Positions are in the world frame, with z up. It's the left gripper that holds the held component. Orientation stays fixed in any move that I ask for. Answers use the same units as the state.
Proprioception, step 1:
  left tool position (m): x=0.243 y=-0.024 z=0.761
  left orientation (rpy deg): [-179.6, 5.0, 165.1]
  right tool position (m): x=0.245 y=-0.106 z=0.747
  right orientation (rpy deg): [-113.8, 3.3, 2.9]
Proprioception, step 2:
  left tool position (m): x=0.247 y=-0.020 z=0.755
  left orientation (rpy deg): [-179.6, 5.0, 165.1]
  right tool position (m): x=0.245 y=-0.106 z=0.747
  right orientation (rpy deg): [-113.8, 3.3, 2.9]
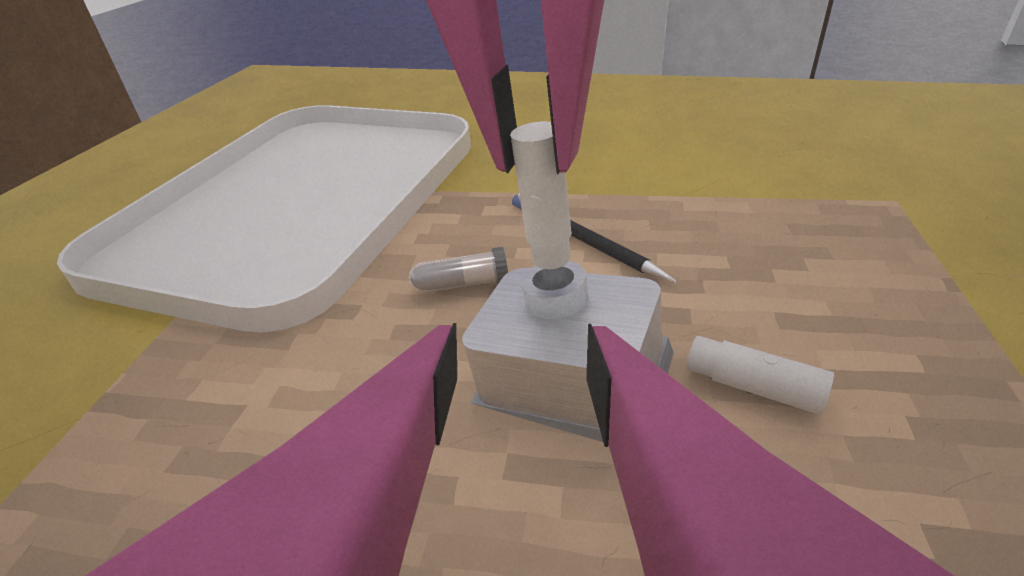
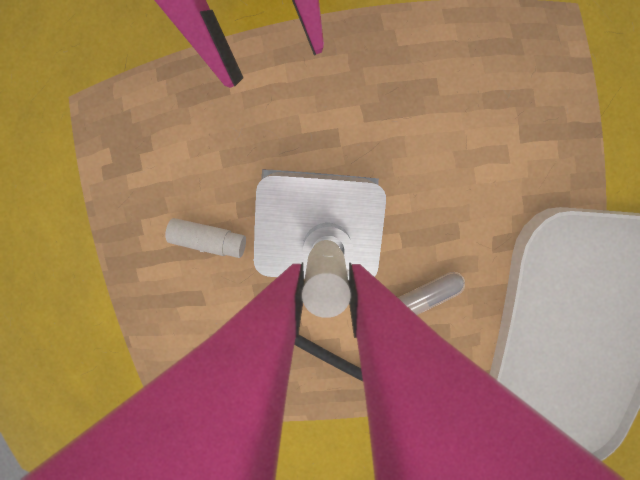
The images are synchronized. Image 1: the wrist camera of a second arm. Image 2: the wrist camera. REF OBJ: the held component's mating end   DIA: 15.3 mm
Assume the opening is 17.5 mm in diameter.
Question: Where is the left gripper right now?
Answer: x=0.247 y=-0.020 z=0.755

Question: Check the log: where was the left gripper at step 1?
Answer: x=0.243 y=-0.024 z=0.761
